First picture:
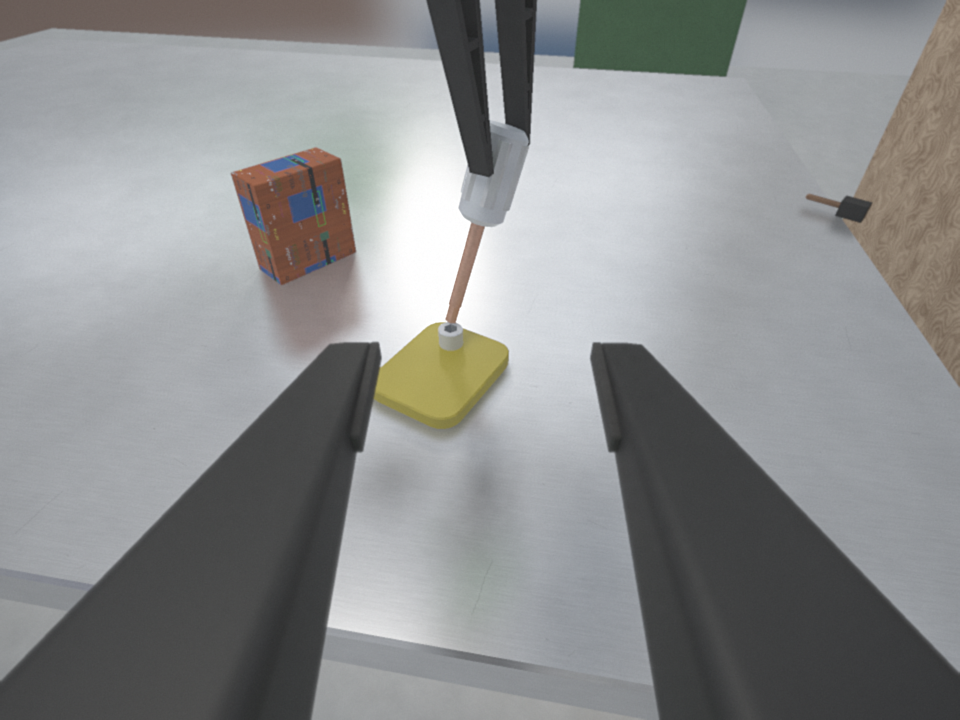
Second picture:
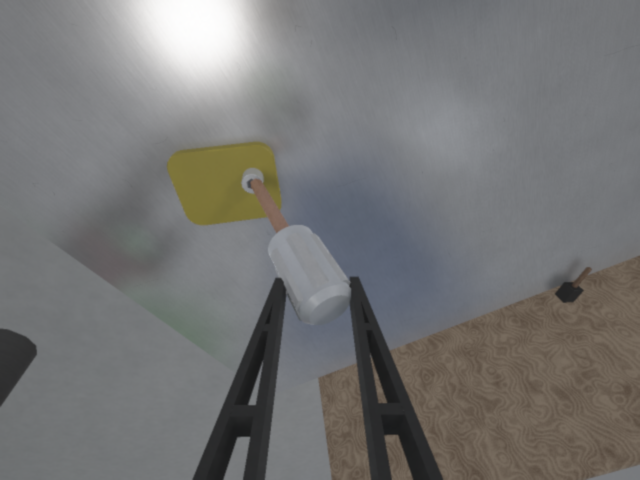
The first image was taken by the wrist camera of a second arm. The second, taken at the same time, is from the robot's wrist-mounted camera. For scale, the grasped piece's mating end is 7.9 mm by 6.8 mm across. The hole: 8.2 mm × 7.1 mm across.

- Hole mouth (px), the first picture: (450, 328)
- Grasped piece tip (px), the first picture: (450, 320)
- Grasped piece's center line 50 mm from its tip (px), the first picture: (474, 237)
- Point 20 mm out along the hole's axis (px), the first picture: (449, 299)
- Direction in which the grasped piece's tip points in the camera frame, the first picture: [-0.28, 0.83, 0.48]
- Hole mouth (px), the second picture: (252, 184)
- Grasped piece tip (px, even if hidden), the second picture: (255, 183)
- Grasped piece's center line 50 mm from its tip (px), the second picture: (282, 229)
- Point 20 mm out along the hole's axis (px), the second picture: (250, 198)
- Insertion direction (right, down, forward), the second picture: [-0.13, -0.59, 0.79]
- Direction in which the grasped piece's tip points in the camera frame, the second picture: [-0.43, -0.63, 0.65]
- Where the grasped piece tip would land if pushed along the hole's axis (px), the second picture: (255, 181)
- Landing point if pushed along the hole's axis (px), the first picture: (450, 325)

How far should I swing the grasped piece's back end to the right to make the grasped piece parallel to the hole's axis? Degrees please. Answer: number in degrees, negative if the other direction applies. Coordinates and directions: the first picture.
-16.4

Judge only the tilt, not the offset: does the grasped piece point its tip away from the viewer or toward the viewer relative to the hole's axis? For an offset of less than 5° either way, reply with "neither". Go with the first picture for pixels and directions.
Toward

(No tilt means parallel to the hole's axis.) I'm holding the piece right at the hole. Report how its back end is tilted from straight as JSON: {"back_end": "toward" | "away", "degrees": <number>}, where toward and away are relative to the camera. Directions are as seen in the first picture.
{"back_end": "away", "degrees": 10.2}

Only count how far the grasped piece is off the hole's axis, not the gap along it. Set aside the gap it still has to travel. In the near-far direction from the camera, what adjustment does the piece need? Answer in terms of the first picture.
Move it nearer the camera.

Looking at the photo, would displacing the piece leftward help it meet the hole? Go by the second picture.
Yes

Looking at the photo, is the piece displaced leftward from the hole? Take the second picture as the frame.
No

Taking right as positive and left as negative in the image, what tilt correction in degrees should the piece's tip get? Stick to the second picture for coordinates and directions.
19.0°

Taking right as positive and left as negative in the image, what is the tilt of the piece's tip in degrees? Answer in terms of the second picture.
-19.0°
